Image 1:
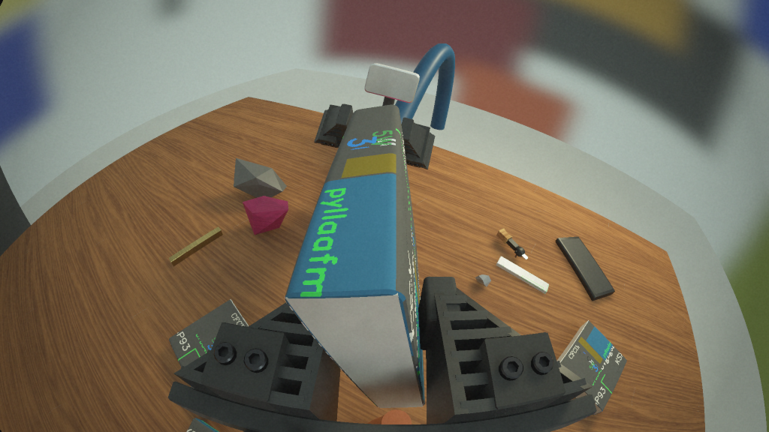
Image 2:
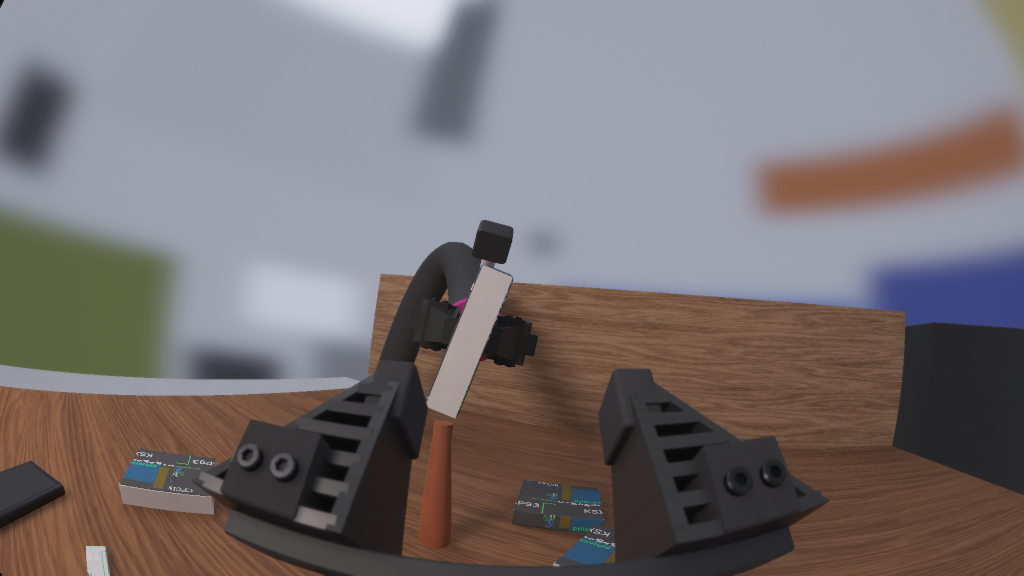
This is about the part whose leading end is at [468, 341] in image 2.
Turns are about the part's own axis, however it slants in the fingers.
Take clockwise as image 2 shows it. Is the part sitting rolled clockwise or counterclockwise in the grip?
clockwise
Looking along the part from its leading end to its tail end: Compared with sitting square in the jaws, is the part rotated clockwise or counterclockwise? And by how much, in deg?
10° clockwise
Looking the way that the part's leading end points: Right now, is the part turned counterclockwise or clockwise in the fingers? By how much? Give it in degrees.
10° counterclockwise
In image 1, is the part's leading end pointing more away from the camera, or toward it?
away
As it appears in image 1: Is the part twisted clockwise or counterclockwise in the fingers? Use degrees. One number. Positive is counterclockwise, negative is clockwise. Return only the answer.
10
